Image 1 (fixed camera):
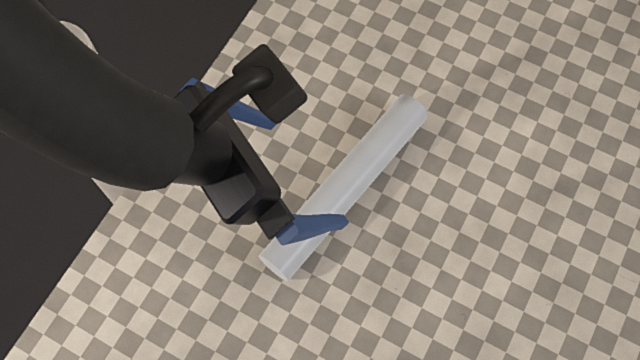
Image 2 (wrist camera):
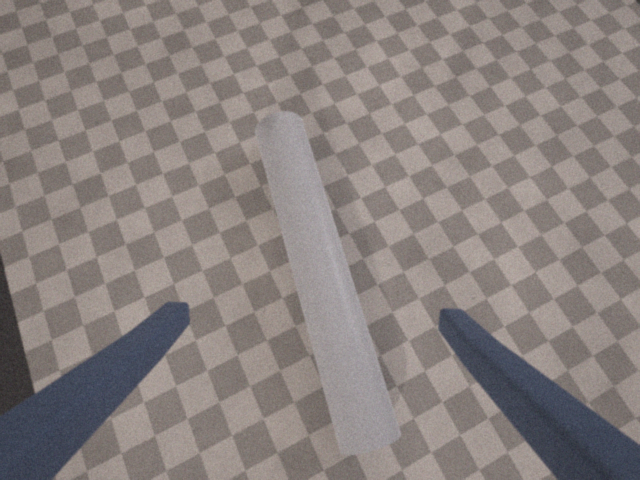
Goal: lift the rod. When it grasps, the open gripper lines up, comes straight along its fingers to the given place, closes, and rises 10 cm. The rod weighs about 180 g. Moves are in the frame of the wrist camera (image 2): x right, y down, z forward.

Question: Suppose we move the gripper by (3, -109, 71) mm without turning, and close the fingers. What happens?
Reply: The fingers miss it, and close on air.

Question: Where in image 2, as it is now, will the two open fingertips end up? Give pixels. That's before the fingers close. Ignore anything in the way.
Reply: (237, 101) and (403, 106)

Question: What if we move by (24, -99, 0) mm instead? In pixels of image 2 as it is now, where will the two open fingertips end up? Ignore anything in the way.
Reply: (251, 59) and (500, 67)

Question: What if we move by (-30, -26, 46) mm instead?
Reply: (163, 245) and (351, 249)

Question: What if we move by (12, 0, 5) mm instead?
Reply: (223, 311) and (463, 317)
